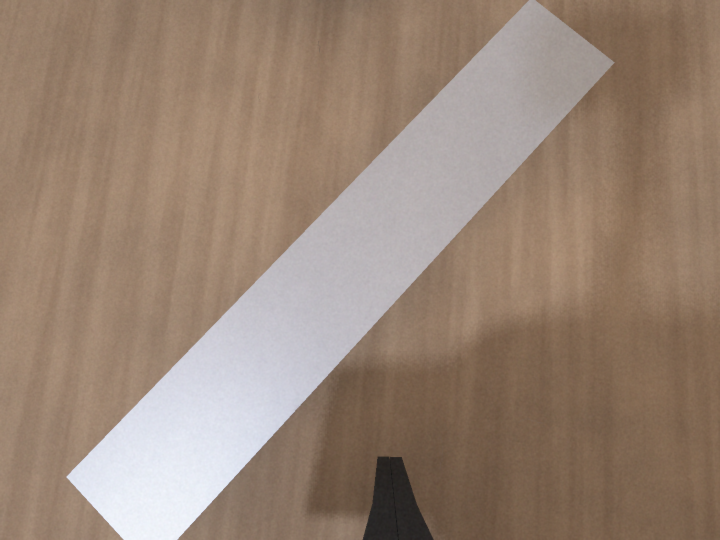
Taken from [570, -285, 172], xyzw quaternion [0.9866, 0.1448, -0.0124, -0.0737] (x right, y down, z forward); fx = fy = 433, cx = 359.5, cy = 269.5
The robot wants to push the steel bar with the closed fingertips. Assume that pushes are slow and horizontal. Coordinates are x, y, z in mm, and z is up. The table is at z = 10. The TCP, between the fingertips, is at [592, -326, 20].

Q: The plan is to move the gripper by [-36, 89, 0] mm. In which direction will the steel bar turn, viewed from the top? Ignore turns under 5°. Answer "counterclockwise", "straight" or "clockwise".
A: straight
